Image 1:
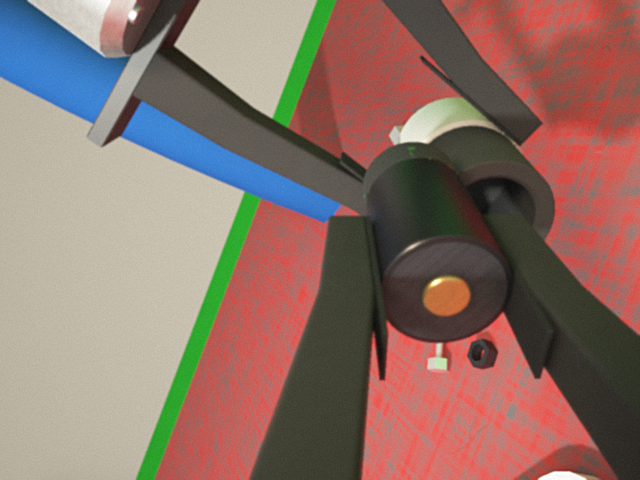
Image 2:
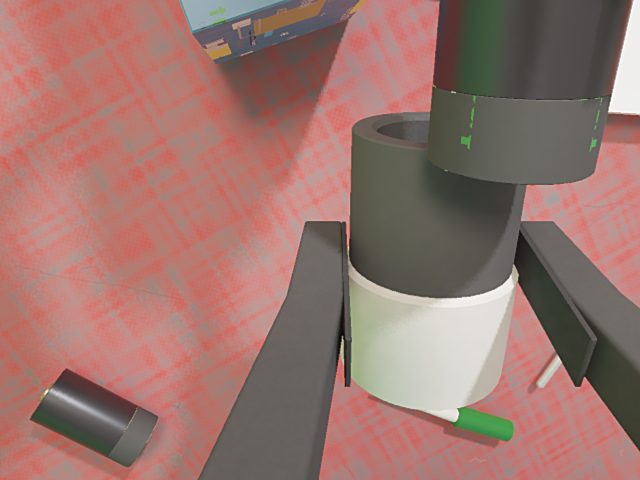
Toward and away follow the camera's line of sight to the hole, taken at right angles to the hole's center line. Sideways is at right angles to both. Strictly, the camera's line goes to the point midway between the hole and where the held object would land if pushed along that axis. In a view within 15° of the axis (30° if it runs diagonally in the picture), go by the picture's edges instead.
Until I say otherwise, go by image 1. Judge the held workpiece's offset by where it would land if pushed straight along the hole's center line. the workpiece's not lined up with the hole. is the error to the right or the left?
to the left
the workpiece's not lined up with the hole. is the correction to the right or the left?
to the right
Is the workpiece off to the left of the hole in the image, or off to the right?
It's off to the left.
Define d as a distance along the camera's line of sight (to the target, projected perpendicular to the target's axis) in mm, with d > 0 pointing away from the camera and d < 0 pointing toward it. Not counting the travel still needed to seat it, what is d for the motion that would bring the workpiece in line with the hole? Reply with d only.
21.7
